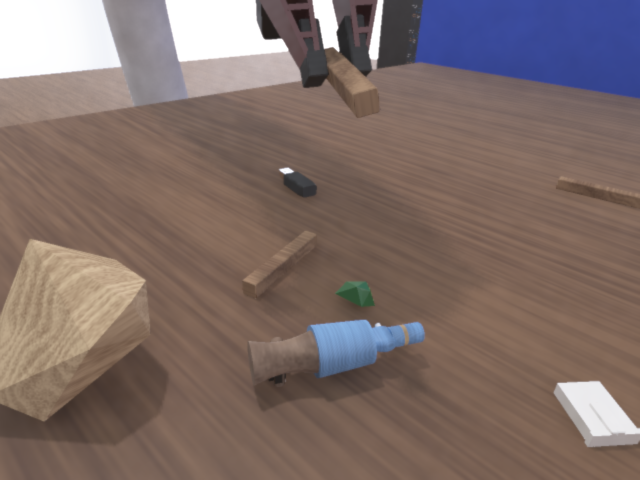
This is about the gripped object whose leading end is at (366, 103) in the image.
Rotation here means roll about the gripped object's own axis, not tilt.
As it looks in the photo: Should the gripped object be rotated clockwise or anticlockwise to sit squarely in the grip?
Clockwise
